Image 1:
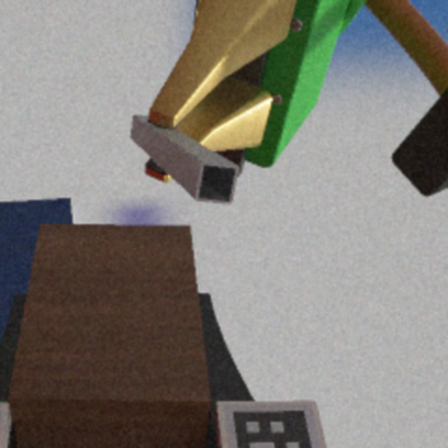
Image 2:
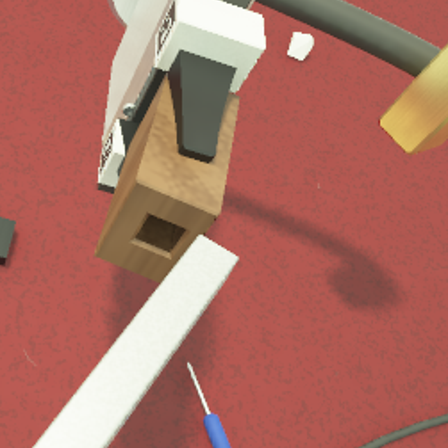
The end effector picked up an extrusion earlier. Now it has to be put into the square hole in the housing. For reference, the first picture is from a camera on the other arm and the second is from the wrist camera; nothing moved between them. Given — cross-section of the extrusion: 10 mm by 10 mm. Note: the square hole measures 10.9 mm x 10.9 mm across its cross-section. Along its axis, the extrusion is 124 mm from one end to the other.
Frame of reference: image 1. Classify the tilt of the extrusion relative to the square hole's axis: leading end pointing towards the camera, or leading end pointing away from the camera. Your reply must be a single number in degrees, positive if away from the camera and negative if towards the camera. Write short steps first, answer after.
Leading end at (217, 183)
50 mm back along its center line: (177, 154)
If it were straight, that would be at (202, 101)
The difference has a component of 45.3 px away from the camera
At about 3.0 px/mm, that's 45.3 / 3.0 = 15.1 mm
Its tail end leans asin(15.1 / 50) = 18° that way, so its leading end points towards the camera
Final answer: -18

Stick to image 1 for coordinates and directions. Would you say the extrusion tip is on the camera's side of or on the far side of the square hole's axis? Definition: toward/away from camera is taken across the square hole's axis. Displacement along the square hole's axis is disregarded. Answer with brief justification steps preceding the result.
Image 1: leading end at (217, 183), square hole at (121, 259)
Image 2: leading end at (212, 258), square hole at (159, 236)
Let g be the gap along the axis, d the offset away from image 1's camera, and s the offset to the right in image 1
s ≈ 24.6 mm
In image 1 it looks 19.8 mm out along the axis: 0.59 g - 0.8 d + 0.11 s = 19.8
In image 2 it looks 12.4 mm across the axis (right is positive): -0.93 d + 0.36 s = 12.4
Solving: g = 23.8 mm, d = -3.8 mm
Final answer: Camera's side

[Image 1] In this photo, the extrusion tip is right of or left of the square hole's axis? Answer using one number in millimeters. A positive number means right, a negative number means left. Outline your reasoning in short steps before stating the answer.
Leading end at (217, 183), square hole at (121, 259)
Gap along the axis ≈ 24.0 mm
Pushed straight in, it lands at (226, 236)
Its miss has a component of 106.5 px right
Scale that way ≈ 4.32 px/mm
Offset = 106.5 / 4.32 = 24.7 mm
Final answer: 24.7

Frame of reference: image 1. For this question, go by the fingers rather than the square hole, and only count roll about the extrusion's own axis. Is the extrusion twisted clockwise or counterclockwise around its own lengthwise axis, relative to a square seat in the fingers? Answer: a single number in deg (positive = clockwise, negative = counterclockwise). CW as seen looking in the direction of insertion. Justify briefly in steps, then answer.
Across its leading end, its midline runs from (213, 203) to (220, 163)
Square in the fingers, that would run from (216, 203) to (217, 163)
So it's rolled about 11° counterclockwise
Final answer: -11

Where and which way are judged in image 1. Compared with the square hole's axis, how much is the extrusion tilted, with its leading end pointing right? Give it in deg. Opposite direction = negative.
10
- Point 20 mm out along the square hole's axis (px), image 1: (122, 214)
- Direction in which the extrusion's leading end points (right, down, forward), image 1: [0.11, 0.41, -0.91]
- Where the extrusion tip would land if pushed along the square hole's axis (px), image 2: (224, 188)
